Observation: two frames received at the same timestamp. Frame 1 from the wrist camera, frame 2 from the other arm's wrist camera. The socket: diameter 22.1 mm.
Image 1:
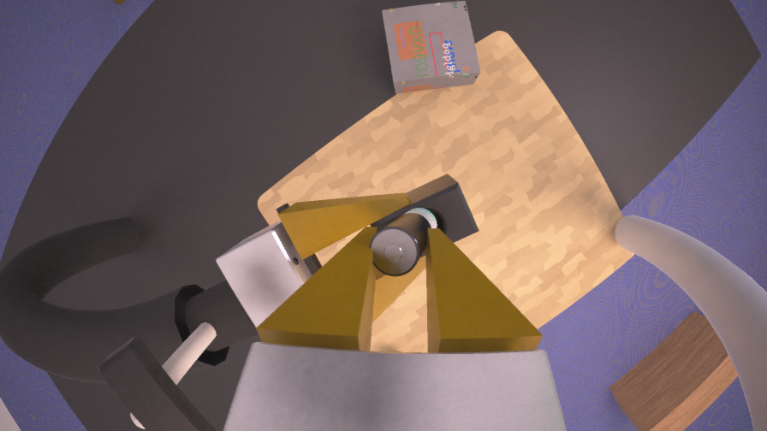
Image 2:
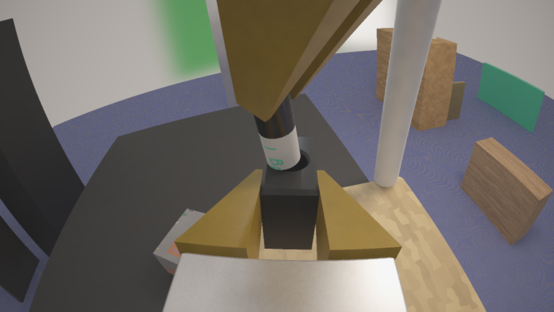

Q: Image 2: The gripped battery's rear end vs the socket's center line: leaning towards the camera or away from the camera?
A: Towards

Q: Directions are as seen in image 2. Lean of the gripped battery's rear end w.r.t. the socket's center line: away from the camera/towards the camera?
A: Towards

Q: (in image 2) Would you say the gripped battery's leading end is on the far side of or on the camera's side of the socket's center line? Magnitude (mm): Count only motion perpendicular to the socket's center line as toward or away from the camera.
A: Camera's side, 3 mm

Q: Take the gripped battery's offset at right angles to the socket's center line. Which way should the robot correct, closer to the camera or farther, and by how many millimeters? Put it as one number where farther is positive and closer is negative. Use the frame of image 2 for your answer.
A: +3 mm
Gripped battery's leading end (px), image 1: (419, 225)
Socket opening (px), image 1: (426, 228)
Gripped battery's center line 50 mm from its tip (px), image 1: (403, 242)
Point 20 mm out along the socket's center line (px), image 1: (428, 237)
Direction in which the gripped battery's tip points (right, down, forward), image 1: [0.24, -0.15, 0.96]
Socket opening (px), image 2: (290, 158)
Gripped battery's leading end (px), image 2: (283, 157)
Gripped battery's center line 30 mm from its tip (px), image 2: (274, 118)
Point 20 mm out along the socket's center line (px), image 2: (290, 131)
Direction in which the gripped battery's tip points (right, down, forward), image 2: [0.18, 0.70, 0.70]
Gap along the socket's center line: 3 mm
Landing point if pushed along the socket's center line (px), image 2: (283, 161)
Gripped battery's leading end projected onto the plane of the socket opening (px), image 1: (419, 224)

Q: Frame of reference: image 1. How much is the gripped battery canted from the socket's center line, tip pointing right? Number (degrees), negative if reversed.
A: 11

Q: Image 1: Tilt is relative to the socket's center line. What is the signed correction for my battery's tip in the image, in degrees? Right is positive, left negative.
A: -11°

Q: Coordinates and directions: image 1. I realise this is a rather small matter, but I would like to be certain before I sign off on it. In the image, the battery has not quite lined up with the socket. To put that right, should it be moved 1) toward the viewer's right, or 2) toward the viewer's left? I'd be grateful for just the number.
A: 1

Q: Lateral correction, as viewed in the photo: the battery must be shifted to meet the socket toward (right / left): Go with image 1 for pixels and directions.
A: Right
